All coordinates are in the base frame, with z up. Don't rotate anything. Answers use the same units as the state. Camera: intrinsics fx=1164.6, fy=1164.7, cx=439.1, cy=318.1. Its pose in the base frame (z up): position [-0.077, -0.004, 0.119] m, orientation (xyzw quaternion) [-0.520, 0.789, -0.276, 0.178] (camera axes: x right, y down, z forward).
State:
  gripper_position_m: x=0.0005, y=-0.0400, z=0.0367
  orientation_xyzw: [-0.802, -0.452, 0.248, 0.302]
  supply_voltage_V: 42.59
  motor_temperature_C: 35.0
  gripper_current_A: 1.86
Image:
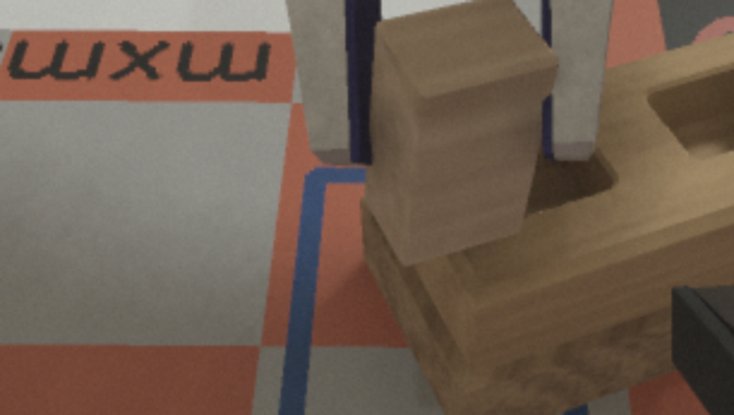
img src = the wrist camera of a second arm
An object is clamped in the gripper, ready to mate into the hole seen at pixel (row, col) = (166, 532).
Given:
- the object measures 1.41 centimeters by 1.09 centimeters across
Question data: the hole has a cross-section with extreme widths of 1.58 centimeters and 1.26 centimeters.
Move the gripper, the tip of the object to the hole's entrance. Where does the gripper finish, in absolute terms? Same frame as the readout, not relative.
x=0.0059, y=-0.0538, z=0.0343

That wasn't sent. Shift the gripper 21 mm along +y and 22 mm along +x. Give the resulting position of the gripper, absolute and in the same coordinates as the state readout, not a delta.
x=0.0225, y=-0.0190, z=0.0367
